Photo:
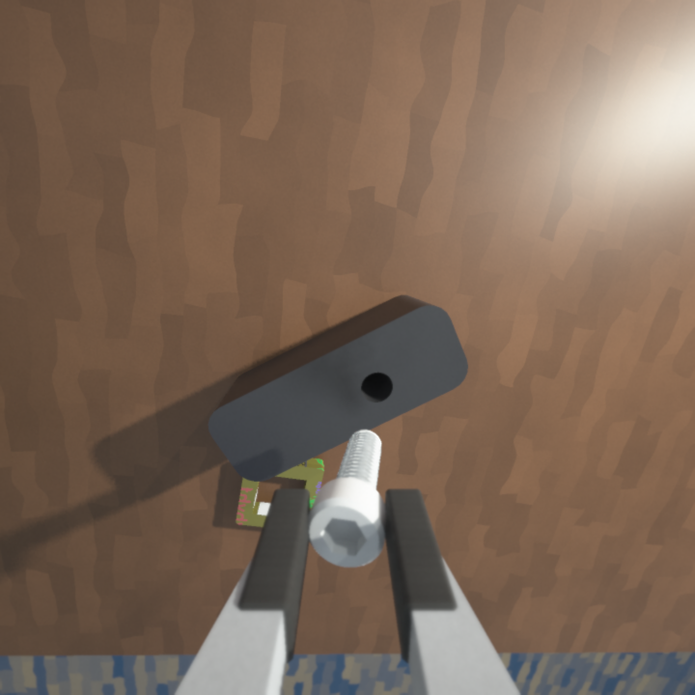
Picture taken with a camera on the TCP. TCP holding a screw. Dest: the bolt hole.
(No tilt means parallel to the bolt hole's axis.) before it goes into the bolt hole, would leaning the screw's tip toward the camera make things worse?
no
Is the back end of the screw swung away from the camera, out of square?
No
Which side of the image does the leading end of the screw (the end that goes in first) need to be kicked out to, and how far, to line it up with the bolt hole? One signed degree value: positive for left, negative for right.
13.0°
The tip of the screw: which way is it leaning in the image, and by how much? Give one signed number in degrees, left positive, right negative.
-13.0°
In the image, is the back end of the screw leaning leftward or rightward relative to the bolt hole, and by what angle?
Leftward, 13.0°
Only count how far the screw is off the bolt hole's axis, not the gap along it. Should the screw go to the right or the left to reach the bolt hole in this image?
The right
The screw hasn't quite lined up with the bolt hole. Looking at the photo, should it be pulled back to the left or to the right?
It should be pulled back to the right.
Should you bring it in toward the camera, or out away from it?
In toward the camera
